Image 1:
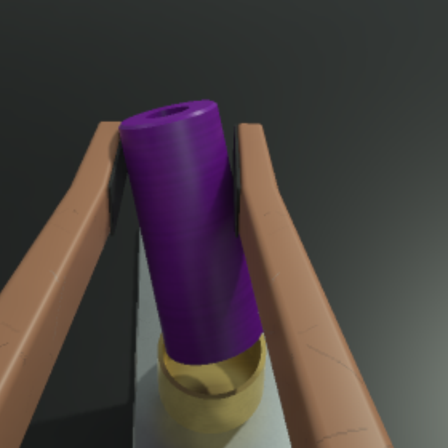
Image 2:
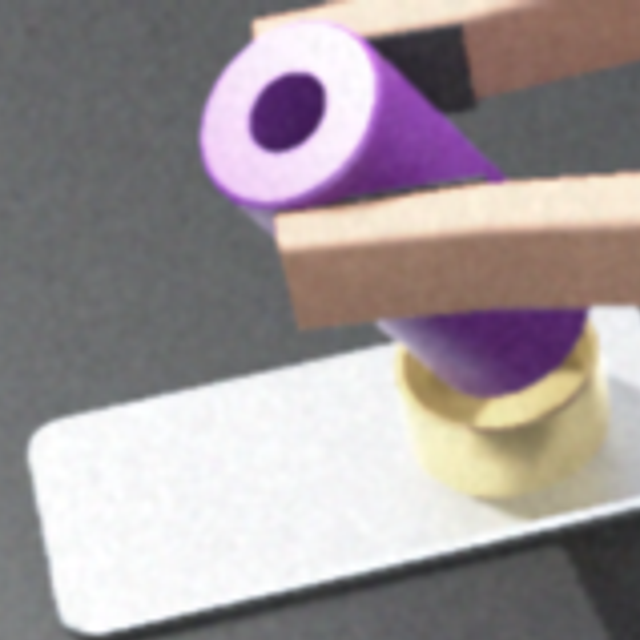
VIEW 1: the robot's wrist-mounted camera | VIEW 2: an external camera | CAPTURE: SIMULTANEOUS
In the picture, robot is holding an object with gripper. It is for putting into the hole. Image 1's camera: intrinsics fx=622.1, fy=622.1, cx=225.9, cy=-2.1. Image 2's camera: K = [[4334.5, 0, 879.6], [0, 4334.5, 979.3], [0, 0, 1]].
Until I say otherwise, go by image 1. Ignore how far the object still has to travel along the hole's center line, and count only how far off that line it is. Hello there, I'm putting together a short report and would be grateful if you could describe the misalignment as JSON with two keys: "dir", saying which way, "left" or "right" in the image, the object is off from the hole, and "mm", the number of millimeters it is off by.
{"dir": "right", "mm": 0.7}
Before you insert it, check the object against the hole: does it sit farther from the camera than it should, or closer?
Closer
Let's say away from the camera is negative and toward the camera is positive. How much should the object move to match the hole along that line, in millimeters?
-2.6 mm
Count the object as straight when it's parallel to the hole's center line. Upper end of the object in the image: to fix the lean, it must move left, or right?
right
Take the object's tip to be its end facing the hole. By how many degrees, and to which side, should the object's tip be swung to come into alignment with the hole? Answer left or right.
14 degrees, left
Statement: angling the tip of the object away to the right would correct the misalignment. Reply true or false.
false
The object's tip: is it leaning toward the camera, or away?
toward
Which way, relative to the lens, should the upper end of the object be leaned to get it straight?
Toward the lens
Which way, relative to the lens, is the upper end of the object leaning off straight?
Away from the lens
